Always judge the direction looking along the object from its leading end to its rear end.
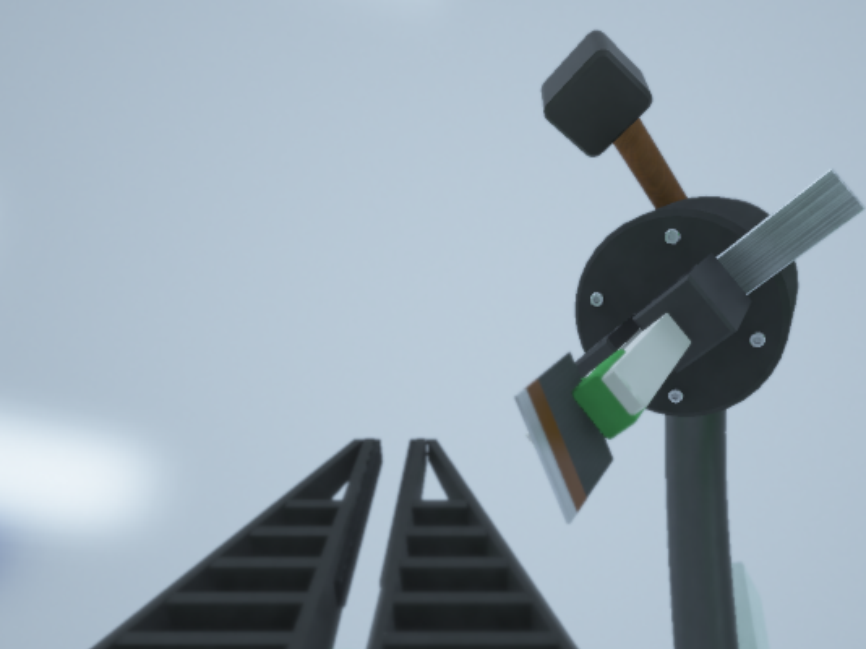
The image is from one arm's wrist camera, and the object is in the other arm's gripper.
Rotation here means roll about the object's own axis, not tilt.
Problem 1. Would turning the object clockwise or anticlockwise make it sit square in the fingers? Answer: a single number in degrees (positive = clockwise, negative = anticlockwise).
-19
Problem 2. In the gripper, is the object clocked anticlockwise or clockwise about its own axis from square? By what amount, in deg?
19° clockwise
